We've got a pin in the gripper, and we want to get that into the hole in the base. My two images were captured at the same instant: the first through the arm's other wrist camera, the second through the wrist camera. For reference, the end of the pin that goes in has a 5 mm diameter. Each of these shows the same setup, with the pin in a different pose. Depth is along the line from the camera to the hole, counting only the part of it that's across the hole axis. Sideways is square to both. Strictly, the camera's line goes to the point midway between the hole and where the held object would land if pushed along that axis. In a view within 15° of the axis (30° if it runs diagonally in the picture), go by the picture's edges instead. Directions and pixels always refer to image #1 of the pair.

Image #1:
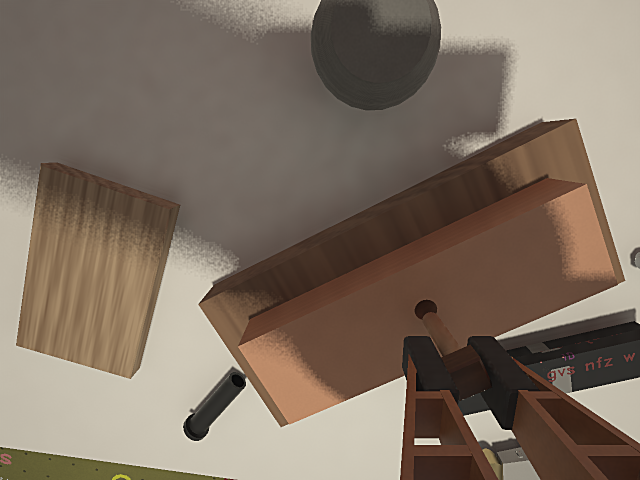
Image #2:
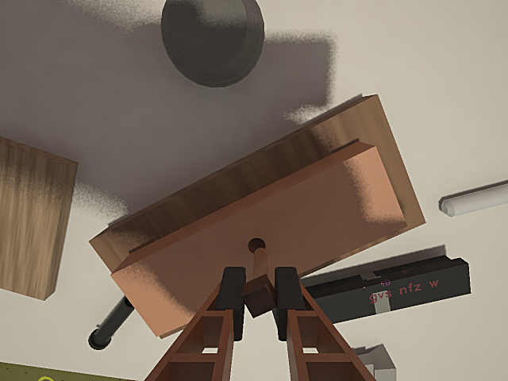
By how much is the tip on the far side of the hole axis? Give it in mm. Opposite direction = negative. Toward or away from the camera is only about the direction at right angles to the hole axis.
3.5

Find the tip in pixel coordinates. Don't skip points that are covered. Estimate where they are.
(430, 319)

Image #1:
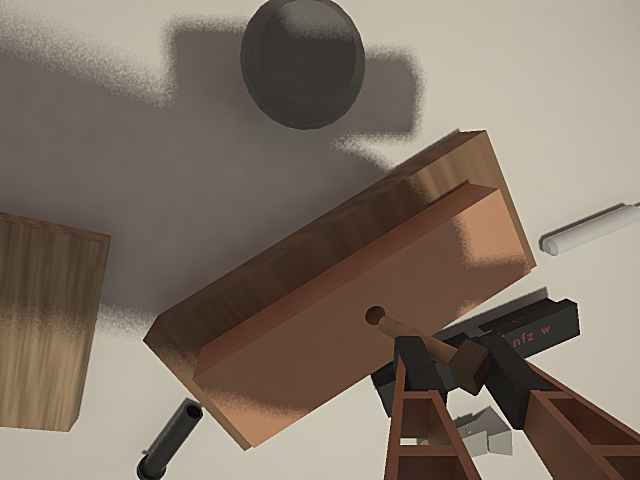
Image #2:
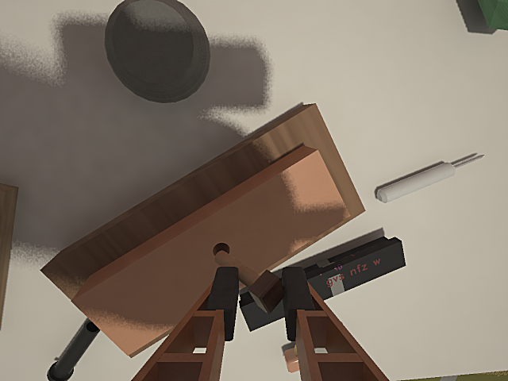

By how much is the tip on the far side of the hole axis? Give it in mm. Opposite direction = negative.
-2.2

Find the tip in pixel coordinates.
(383, 323)
